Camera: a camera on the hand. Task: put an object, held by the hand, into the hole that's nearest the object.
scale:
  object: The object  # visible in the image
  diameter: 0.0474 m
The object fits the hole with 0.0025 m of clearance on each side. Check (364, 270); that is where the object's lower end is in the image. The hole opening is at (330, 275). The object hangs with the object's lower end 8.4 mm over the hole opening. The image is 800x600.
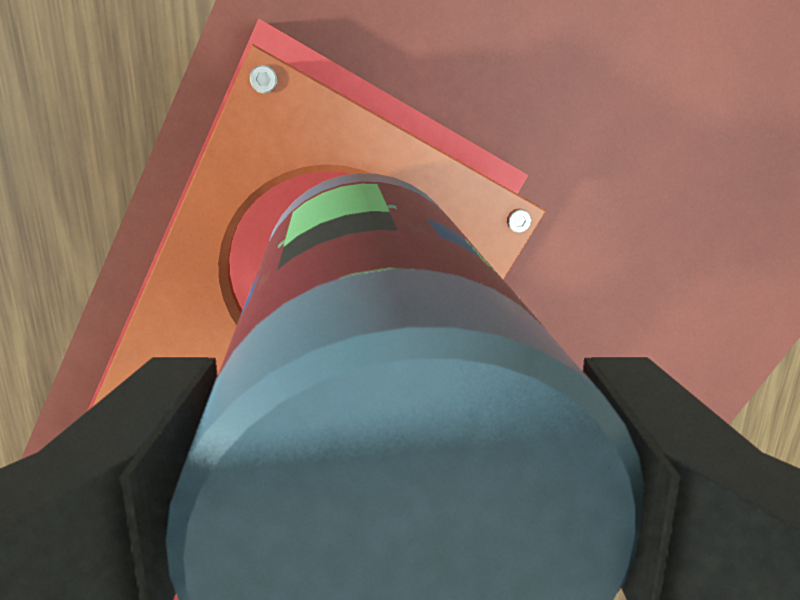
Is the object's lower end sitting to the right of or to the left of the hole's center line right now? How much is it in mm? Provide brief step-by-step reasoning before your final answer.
Leading end at (364, 270), hole at (330, 275)
Gap along the axis ≈ 8.4 mm
Pushed straight in, it lands at (362, 259)
Its miss has a component of 33.4 px to the right
Scale that way ≈ 3.89 px/mm
Offset = 33.4 / 3.89 = 8.6 mm
=> right, 8.6 mm
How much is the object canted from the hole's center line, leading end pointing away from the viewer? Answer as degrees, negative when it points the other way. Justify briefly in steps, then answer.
If it were straight, the object would be seen about 18° from end-on
It's seen about 17° from end-on
Its rear end leans 18 - 17 = 1° toward the viewer, so its leading end points away from the viewer
=> 1
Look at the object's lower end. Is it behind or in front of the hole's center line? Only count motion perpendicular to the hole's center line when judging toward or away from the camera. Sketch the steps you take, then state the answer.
Leading end at (364, 270), hole at (330, 275)
Gap along the axis ≈ 8.4 mm
Pushed straight in, it lands at (362, 259)
Its miss has a component of 12.7 px toward the viewer
Scale that way ≈ 3.7 px/mm
Offset = 12.7 / 3.7 = 3.4 mm
=> in front
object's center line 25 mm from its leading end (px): (371, 306)
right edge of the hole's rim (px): (430, 267)
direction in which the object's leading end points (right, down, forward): [-0.11, -0.34, 0.93]
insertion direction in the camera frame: [-0.11, -0.35, 0.93]
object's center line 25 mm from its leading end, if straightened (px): (371, 307)
